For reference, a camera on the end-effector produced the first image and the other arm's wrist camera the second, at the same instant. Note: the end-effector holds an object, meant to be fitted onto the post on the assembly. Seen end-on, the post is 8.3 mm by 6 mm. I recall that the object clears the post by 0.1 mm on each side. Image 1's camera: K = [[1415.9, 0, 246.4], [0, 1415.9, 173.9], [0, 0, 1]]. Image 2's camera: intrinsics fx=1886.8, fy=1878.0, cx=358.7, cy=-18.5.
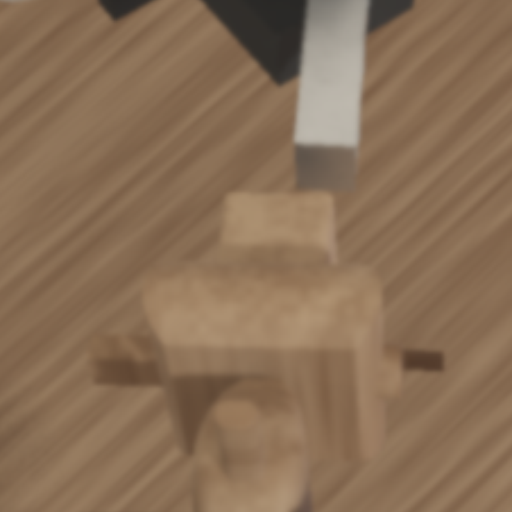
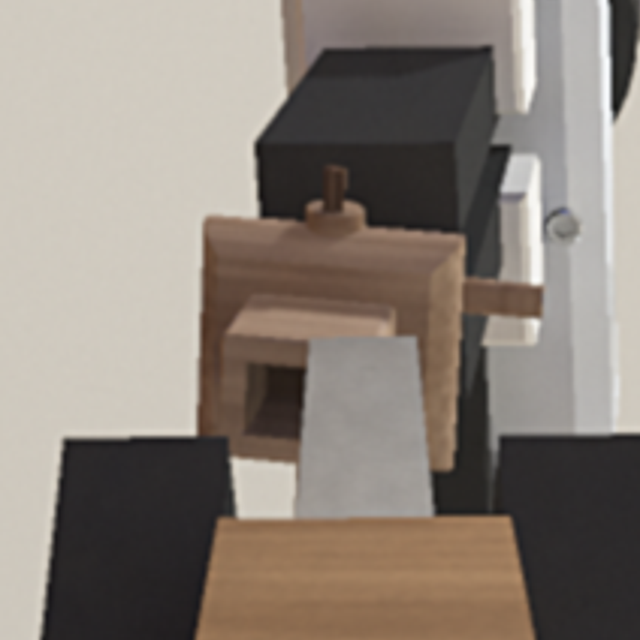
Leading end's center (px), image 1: (282, 233)
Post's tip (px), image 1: (325, 168)
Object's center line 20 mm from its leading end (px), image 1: (267, 401)
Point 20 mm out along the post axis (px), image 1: (310, 349)
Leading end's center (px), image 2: (296, 403)
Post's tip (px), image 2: (363, 374)
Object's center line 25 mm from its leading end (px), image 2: (344, 310)
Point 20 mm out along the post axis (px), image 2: (362, 301)
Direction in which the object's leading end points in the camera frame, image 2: [-0.15, 0.13, -0.98]
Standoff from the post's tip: 5 mm
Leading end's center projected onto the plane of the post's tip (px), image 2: (294, 423)
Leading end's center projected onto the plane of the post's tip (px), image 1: (286, 195)
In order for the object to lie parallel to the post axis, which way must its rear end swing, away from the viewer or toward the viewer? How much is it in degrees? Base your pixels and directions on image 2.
1 degree away
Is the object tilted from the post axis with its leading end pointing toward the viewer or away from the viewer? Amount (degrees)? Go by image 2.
1 degree away
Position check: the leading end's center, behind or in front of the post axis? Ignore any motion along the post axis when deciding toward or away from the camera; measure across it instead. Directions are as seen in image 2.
Behind
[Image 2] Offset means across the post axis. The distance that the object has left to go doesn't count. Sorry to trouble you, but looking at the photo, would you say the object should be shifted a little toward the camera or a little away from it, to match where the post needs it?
toward
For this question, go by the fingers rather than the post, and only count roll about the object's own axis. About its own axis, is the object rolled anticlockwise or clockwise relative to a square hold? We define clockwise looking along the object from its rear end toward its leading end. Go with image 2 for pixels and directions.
Anticlockwise
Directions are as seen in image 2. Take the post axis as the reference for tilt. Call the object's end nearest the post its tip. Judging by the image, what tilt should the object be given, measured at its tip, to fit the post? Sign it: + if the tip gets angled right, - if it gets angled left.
9°
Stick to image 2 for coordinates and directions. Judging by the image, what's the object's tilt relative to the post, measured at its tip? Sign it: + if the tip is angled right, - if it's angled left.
-9°
